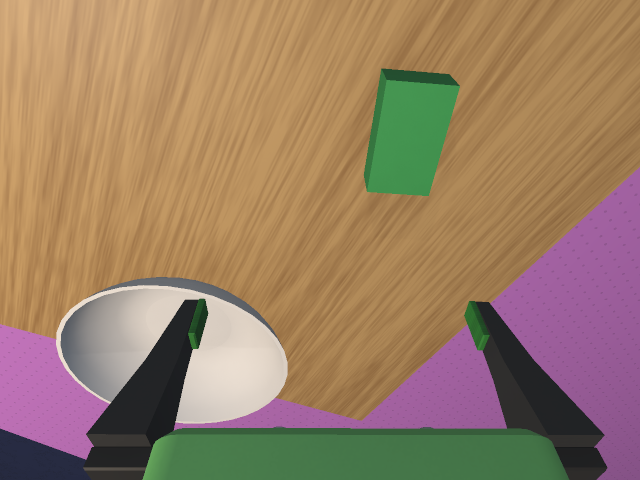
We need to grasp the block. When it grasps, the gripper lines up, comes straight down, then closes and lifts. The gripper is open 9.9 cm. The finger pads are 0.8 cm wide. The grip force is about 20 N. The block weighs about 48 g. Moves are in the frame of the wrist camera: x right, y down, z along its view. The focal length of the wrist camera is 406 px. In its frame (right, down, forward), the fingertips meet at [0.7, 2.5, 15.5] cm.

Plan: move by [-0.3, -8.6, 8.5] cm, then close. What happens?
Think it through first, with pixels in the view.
Open fingertips: [242, 136] and [410, 139]
Their height above the table: 0.7 cm
Way in: a finger hits the block at [419, 143].
Answer: A finger hits the block on the way in.

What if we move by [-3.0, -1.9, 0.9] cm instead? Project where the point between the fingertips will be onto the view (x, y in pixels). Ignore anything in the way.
[262, 255]

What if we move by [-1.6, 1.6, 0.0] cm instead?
[295, 348]

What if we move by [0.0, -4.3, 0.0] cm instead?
[337, 193]

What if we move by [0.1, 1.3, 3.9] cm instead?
[336, 320]

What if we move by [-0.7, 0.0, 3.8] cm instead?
[320, 293]

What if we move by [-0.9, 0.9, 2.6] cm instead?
[315, 316]

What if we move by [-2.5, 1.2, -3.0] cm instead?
[259, 360]

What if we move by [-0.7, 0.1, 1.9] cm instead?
[319, 302]
